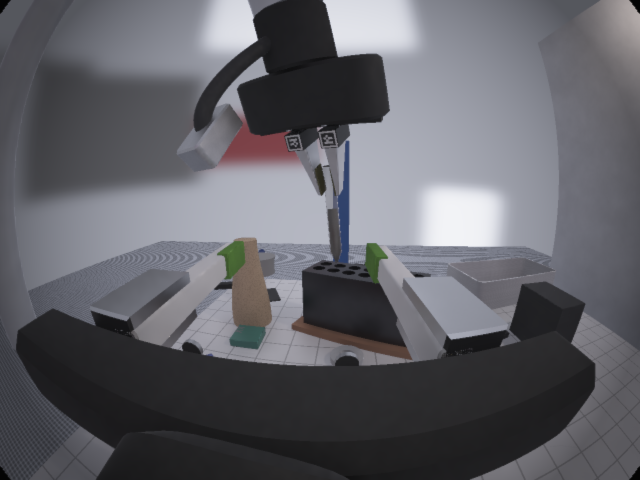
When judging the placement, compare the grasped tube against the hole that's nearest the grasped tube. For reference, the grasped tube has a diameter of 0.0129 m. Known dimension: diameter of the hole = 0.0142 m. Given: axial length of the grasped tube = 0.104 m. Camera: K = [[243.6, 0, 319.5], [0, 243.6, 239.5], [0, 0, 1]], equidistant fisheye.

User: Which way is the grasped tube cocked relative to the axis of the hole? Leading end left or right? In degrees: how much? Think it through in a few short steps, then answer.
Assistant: Leading end at x=336, y=262
50 mm back along its center line: x=332, y=216
If it were straight, that would be at x=337, y=216
The difference has a component of 4.2 px left
At about 0.94 px/mm, that's 4.2 / 0.94 = 4.5 mm
Its back end leans asin(4.5 / 50) = 5° that way, so its leading end points right
Answer: right, 5 degrees
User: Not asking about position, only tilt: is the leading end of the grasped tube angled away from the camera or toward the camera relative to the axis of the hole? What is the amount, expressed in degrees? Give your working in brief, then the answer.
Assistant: If it were straight, the grasped tube would be seen about 73° from end-on
It's seen about 77° from end-on
Its back end leans 77 - 73 = 4° away from the camera, so its leading end points toward the camera
Answer: toward, 4 degrees
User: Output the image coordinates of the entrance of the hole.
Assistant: x=333, y=270
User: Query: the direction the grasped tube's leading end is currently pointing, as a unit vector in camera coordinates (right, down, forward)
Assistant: [0.09, 0.99, 0.14]
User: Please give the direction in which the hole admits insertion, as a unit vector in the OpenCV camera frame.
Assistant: [0.00, 0.98, 0.20]
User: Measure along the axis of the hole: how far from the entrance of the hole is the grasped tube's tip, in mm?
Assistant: 8.9 mm
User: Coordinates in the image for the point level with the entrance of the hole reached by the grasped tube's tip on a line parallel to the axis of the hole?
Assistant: x=336, y=269
